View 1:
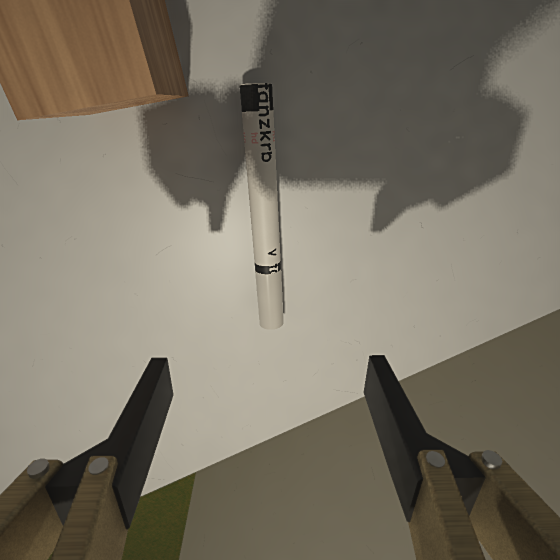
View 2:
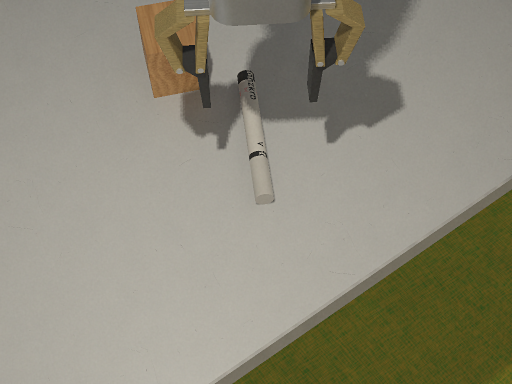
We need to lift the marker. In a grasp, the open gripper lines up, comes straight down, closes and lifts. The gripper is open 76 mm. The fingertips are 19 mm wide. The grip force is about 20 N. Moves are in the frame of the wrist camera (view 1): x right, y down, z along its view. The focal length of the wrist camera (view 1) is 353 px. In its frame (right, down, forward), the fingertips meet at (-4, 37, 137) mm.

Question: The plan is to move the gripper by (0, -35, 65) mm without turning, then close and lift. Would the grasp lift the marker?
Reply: No

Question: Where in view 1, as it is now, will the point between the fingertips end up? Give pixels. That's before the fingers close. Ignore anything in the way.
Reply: (272, 283)

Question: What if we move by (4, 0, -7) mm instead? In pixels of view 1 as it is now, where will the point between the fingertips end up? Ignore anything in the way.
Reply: (278, 381)

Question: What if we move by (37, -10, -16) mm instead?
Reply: (374, 358)

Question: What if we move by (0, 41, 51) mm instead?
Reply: (272, 425)

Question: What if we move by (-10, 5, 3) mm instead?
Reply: (244, 385)
